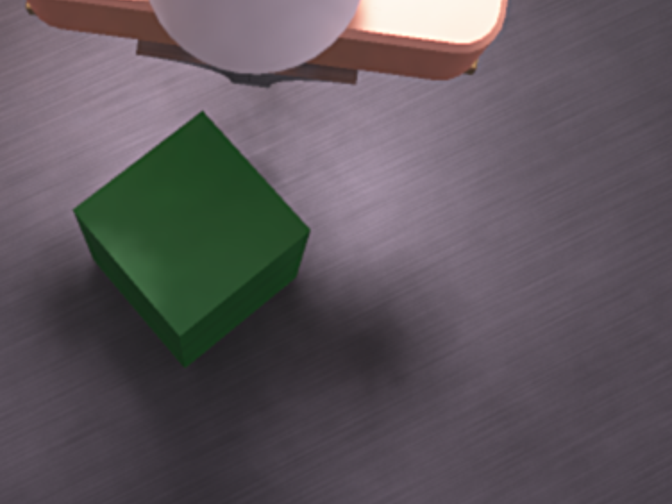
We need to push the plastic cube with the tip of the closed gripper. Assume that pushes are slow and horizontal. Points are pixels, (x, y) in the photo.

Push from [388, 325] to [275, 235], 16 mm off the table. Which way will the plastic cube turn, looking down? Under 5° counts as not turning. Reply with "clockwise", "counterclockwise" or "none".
counterclockwise
